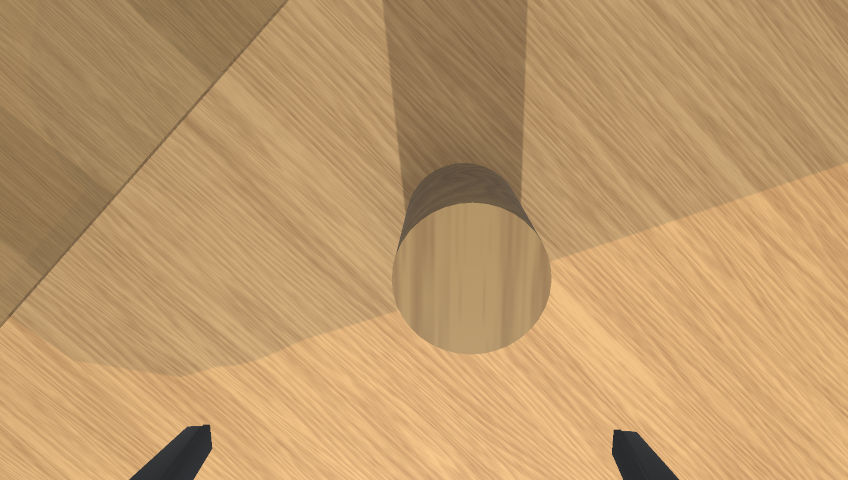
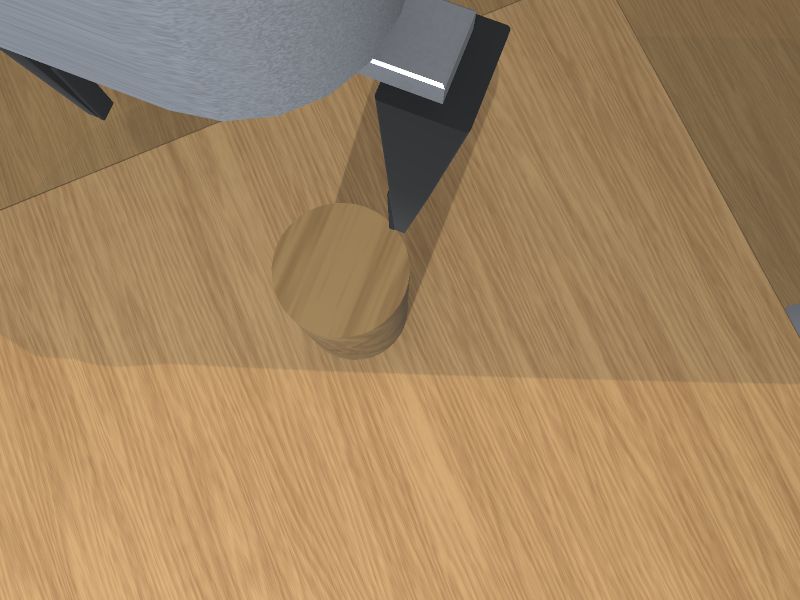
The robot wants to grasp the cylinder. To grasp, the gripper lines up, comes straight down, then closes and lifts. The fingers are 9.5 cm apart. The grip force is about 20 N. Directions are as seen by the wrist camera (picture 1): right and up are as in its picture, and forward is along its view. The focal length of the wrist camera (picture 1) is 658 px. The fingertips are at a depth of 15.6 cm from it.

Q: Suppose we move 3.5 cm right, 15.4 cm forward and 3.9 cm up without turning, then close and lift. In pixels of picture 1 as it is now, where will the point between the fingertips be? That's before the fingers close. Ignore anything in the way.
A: (490, 258)

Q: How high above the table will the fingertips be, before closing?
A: 6.8 cm

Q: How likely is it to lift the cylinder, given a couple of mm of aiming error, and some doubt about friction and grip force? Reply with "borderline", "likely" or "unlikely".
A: likely
